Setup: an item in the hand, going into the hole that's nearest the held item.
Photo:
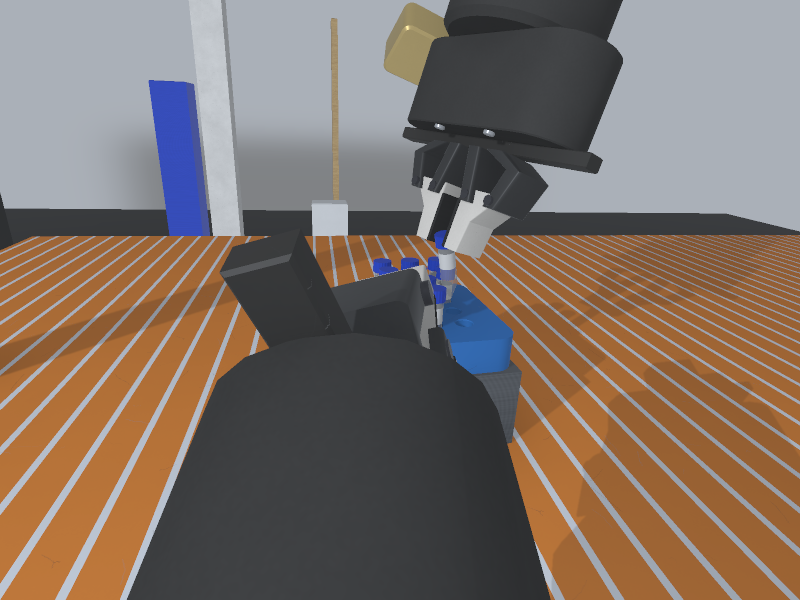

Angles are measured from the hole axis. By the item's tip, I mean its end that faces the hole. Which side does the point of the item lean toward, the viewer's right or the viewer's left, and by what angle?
The viewer's right, 8°
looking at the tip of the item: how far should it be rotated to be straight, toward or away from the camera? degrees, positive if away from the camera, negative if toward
-9°
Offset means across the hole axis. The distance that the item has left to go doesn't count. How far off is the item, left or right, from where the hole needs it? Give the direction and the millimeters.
2 mm left
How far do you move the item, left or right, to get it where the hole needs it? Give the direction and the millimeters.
2 mm right
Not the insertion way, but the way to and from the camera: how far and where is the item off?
2 mm too close to the camera
